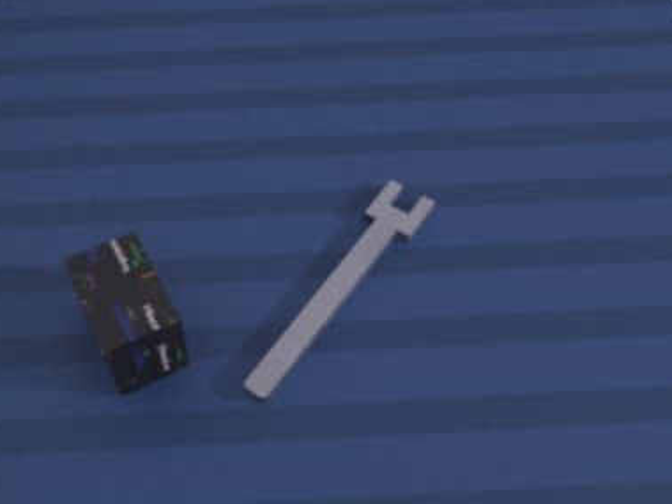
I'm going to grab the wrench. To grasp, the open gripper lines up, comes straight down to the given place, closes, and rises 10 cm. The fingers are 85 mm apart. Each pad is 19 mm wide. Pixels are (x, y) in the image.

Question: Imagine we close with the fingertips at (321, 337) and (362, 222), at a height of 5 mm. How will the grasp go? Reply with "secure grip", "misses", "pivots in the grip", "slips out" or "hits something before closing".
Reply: hits something before closing
